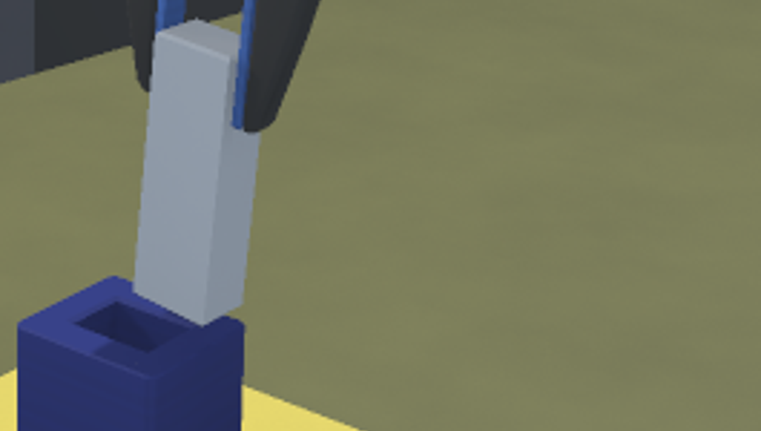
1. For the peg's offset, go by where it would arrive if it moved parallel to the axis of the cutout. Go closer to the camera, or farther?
Farther.
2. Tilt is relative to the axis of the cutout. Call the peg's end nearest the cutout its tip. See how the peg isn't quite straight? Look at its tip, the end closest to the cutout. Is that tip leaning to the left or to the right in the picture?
Left
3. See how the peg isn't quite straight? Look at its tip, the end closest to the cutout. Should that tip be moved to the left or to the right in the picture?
Right
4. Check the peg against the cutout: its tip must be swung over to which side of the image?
Right
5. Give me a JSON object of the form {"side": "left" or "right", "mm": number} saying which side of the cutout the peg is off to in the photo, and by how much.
{"side": "right", "mm": 8.9}
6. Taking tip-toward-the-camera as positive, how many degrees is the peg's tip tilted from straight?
-3 degrees
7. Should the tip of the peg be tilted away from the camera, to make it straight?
No
